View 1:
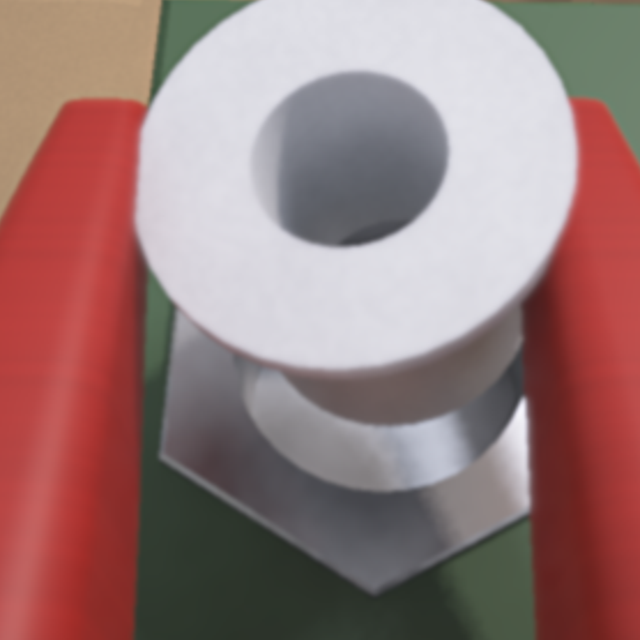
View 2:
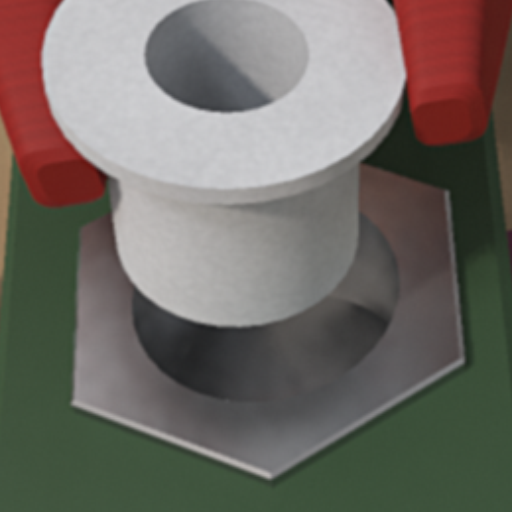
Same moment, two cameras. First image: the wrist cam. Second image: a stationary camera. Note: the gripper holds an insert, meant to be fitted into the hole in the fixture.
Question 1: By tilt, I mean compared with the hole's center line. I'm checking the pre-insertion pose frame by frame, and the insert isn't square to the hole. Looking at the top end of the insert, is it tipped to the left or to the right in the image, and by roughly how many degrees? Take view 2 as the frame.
To the right, about 7°

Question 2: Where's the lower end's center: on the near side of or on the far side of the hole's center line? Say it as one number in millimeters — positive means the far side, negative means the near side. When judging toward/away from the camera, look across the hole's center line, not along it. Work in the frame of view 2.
-0.2
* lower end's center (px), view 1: [393, 295]
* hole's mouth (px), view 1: [382, 343]
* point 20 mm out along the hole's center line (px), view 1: [380, 250]
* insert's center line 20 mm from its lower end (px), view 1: [358, 187]
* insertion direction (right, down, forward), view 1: [0.04, 0.47, 0.88]
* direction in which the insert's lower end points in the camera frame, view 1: [0.17, 0.47, 0.87]
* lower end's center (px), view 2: [238, 231]
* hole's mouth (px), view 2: [266, 291]
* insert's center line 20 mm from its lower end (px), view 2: [229, 90]
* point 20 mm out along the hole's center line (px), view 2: [232, 164]
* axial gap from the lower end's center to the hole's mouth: 10.4 mm
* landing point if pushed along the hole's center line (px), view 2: [255, 295]
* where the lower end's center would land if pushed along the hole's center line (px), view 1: [393, 340]

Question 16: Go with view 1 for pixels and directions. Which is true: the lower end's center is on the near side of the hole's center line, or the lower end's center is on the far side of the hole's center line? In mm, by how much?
far side, 0.3 mm
